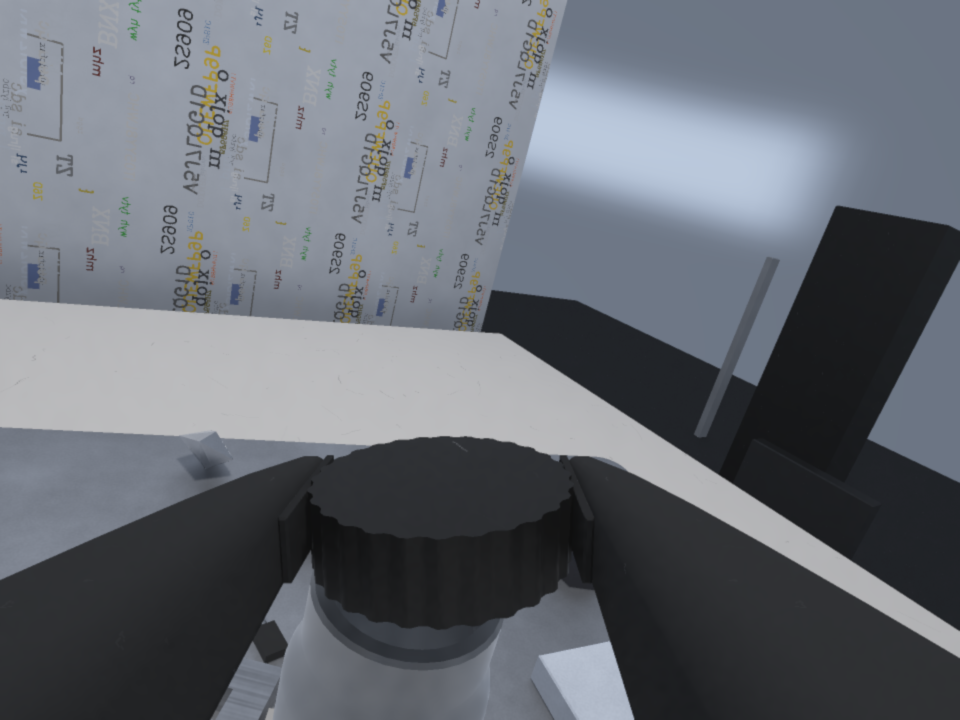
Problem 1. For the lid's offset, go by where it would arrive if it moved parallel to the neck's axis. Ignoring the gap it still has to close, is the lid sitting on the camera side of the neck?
Yes

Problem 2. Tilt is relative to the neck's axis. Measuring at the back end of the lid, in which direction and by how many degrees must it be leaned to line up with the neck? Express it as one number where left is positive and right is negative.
-15°

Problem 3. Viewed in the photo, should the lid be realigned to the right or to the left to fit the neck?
Left

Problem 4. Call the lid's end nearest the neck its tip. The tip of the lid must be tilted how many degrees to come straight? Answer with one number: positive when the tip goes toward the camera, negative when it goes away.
-7°
